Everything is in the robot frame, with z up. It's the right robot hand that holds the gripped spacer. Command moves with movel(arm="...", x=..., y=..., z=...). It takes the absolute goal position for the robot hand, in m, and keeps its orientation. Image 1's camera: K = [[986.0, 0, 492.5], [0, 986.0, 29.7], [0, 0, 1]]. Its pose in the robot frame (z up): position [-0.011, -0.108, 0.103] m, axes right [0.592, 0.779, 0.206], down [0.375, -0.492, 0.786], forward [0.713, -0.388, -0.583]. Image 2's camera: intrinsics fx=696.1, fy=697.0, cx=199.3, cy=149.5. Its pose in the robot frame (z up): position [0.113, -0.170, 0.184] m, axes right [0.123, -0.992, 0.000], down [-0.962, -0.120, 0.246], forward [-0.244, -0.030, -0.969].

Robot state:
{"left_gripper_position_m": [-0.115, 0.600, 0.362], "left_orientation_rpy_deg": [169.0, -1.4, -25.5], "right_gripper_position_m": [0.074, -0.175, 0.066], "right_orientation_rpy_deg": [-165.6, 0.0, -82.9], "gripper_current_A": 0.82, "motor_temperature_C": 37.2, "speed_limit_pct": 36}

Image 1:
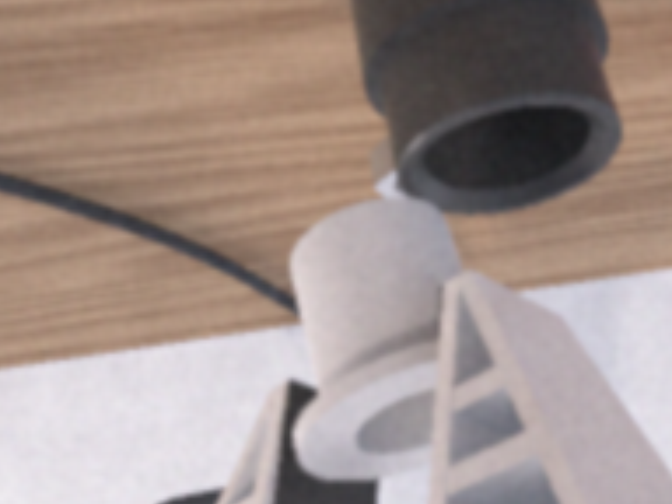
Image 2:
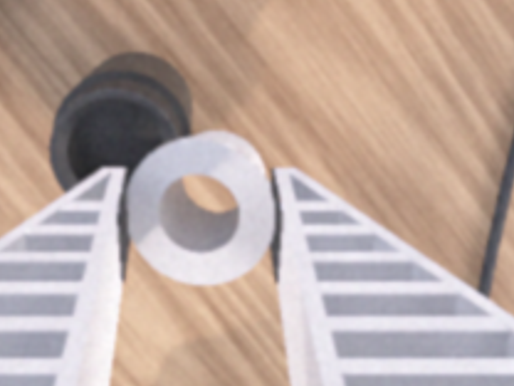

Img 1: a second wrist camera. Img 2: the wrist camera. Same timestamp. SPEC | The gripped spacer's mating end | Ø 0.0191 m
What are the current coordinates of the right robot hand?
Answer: [0.074, -0.175, 0.066]
